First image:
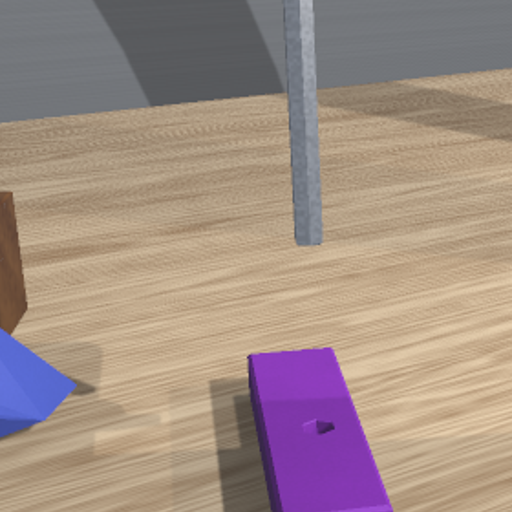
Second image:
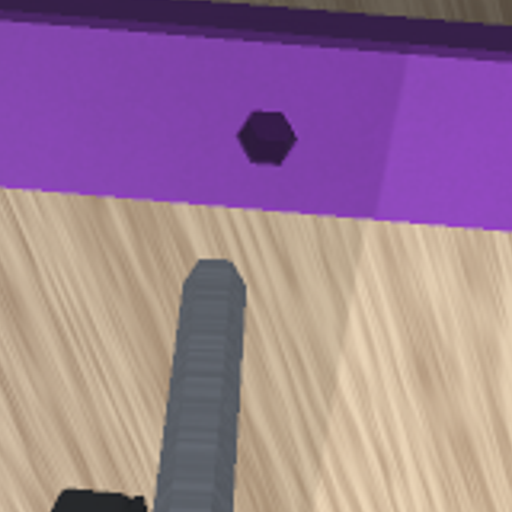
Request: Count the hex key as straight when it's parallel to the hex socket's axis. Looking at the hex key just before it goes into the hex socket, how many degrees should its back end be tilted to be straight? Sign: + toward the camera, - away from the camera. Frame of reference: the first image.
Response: +5°
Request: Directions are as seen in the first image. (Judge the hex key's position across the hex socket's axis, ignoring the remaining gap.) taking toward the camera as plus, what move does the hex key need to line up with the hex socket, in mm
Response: -0.8 mm
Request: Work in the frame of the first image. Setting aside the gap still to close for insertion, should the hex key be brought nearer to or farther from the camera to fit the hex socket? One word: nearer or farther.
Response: farther
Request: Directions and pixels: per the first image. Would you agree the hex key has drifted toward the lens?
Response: Yes
